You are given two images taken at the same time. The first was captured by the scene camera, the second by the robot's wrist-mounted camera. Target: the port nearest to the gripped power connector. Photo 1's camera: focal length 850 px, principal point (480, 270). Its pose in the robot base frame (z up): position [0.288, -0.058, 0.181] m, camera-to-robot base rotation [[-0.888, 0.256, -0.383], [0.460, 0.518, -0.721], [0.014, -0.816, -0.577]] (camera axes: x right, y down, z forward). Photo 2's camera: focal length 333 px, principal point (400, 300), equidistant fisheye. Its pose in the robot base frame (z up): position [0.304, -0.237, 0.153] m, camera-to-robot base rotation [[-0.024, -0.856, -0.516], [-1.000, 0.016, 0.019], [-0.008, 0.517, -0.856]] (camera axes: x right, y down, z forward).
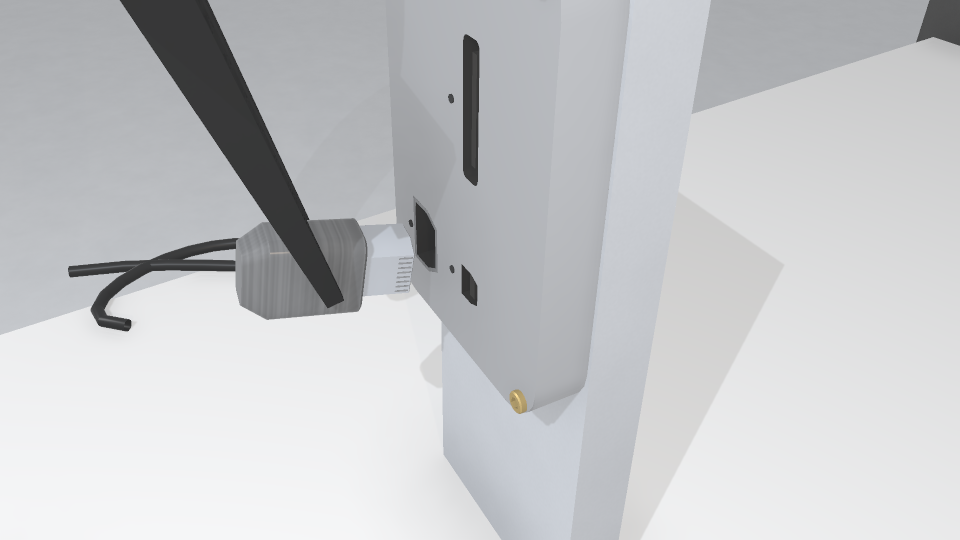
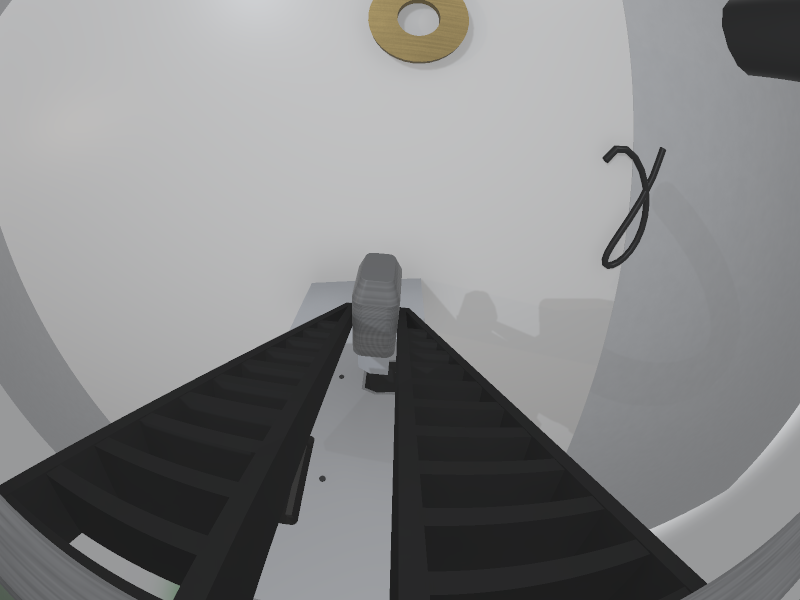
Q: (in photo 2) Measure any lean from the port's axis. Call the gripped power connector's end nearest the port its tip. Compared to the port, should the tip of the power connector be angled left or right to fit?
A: Right.
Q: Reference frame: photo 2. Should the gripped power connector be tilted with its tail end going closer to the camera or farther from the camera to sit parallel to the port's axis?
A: farther
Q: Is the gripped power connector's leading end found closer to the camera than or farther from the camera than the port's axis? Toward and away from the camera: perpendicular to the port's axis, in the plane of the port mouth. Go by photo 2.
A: farther
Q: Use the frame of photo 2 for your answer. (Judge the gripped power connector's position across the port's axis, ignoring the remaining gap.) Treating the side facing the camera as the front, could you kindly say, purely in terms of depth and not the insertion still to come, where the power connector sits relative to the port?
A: Behind it
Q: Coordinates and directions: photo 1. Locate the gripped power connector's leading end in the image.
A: (405, 261)
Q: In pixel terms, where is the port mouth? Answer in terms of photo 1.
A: (425, 238)
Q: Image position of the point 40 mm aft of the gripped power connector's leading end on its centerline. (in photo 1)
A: (245, 272)
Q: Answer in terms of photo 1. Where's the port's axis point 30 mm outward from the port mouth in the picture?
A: (314, 269)
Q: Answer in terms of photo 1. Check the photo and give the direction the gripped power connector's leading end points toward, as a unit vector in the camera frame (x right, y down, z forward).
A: [0.92, -0.07, 0.39]
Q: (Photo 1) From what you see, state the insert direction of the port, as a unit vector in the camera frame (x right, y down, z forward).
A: [0.88, -0.27, 0.40]
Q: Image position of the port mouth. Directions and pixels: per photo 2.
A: (380, 376)
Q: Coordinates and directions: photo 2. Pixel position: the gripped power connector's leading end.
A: (374, 357)
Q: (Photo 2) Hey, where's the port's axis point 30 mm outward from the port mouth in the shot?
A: (373, 311)
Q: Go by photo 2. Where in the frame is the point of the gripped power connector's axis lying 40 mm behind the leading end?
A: (378, 271)
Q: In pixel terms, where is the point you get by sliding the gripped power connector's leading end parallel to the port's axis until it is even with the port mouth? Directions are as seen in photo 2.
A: (376, 369)
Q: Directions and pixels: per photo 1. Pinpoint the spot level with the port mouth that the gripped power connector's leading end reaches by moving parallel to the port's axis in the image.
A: (429, 255)
